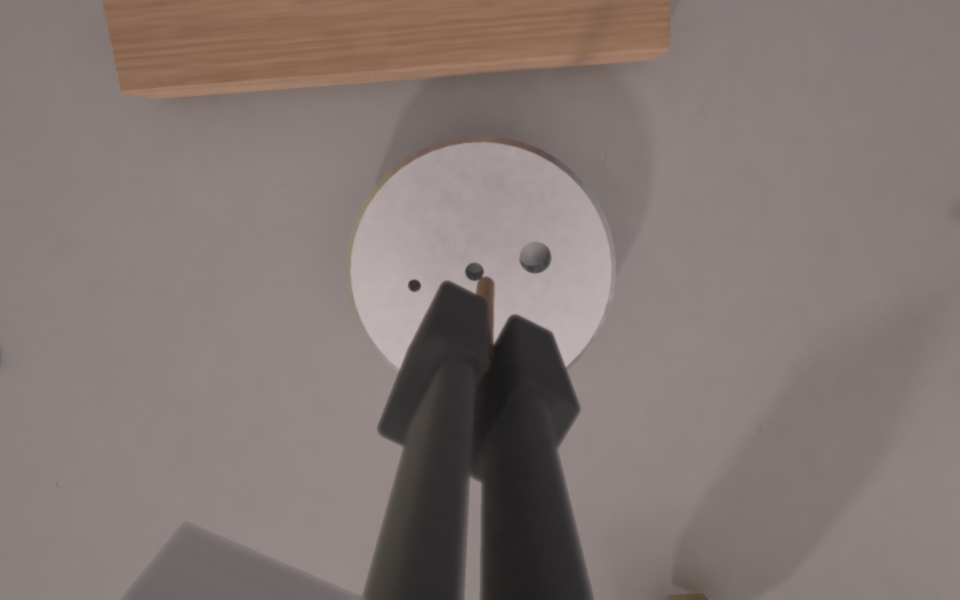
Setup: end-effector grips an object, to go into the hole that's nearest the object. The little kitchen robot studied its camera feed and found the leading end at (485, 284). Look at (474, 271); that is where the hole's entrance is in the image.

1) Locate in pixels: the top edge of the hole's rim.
(474, 262)
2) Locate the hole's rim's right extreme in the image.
(483, 271)
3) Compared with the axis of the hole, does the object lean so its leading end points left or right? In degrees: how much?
1 degree right
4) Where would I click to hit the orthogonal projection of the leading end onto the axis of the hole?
(473, 284)
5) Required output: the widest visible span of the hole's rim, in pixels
19
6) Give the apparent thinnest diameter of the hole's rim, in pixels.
18
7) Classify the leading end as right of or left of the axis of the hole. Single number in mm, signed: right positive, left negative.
3.0
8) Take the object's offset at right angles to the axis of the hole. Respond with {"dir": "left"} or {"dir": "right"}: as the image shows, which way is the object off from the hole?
{"dir": "right"}
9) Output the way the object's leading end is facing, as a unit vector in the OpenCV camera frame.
[0.03, -0.27, 0.96]
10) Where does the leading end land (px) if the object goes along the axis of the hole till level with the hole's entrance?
(485, 272)
